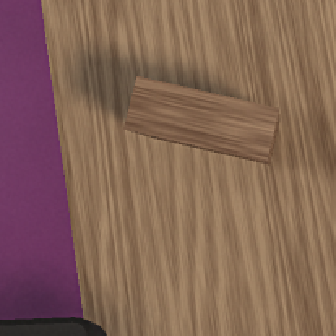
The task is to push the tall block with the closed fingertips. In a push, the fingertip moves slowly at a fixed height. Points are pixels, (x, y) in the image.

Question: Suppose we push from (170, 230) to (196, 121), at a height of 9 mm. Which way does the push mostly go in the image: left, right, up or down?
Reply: up

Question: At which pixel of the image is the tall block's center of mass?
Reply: (210, 124)

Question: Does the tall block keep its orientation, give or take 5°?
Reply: No.
